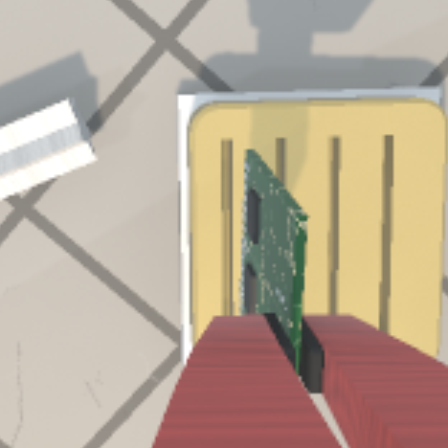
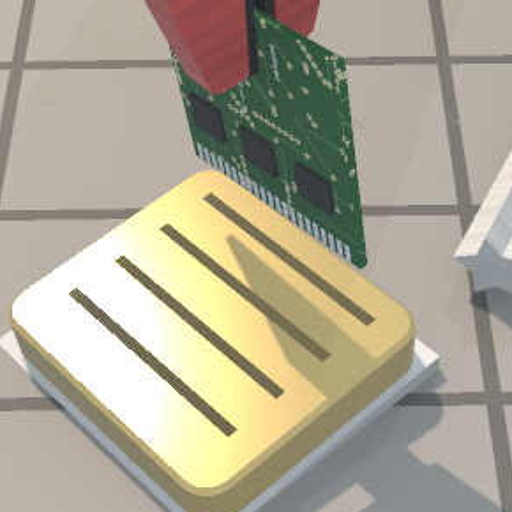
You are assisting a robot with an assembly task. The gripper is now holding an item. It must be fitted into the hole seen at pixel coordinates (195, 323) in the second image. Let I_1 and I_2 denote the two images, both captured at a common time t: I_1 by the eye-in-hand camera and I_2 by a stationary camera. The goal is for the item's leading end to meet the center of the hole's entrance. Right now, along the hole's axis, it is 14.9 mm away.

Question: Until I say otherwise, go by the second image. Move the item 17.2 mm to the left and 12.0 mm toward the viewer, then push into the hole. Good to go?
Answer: No. Swing the item's rear end 4° to the right and 4° toward the viewer, pivoting on its leading end. Then make that move, and guide it straight in.

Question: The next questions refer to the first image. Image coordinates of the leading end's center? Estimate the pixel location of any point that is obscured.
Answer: [245, 261]

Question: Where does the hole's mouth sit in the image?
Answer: [333, 242]

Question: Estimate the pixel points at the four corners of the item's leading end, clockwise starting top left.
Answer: [244, 150], [253, 150], [245, 364], [237, 364]

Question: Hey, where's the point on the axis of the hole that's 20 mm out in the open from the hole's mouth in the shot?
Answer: [360, 268]

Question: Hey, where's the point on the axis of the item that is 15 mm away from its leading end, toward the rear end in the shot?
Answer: [259, 291]

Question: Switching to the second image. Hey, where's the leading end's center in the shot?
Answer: [277, 207]

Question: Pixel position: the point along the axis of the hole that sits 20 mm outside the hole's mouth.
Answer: [182, 250]

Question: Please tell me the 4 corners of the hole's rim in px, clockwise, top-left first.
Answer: [113, 260], [122, 254], [285, 391], [276, 399]

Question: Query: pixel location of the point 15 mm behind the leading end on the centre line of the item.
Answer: [265, 142]

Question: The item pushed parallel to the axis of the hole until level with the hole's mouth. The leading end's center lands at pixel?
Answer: [281, 262]

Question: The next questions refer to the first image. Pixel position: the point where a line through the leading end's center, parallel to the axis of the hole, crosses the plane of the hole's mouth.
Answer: [234, 243]

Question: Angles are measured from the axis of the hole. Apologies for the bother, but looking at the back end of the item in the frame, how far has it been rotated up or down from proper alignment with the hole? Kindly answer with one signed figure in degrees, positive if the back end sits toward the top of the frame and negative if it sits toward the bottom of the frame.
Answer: -6°

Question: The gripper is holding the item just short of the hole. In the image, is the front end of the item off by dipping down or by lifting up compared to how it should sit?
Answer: up
